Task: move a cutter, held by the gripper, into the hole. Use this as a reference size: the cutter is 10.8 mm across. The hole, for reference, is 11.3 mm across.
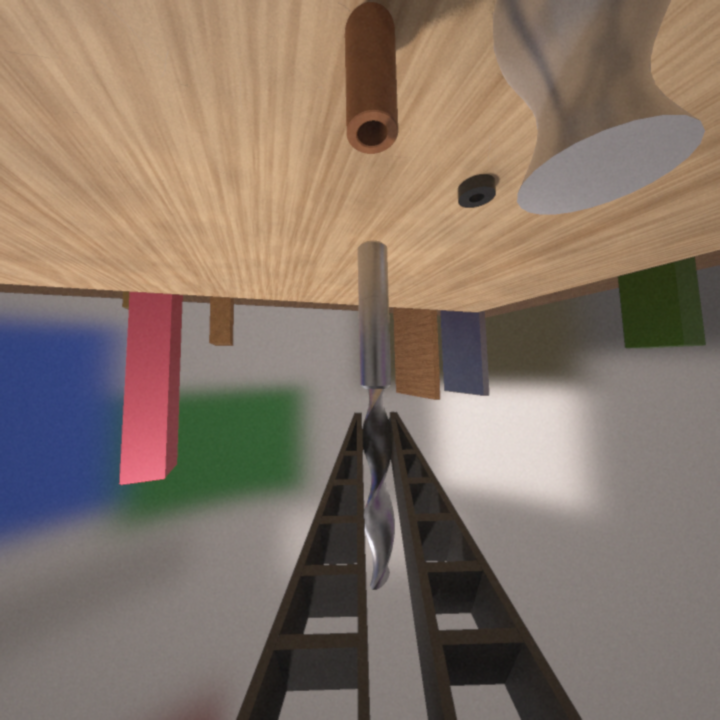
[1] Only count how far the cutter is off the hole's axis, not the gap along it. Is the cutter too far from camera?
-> Yes

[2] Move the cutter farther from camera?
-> No

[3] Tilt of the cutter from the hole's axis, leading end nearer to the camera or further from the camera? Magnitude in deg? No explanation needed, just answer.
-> 0 deg

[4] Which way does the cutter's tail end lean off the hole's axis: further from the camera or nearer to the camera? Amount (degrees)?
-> 0 deg
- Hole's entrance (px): [372, 134]
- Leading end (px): [372, 245]
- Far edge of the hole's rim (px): [372, 147]
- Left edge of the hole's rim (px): [357, 135]
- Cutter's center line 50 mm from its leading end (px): [375, 385]
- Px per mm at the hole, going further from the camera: 2.3
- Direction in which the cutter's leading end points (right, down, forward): [-0.02, -1.00, 0.08]
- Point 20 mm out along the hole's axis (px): [373, 186]
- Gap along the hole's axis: 41.1 mm
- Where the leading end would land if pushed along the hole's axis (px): [369, 139]
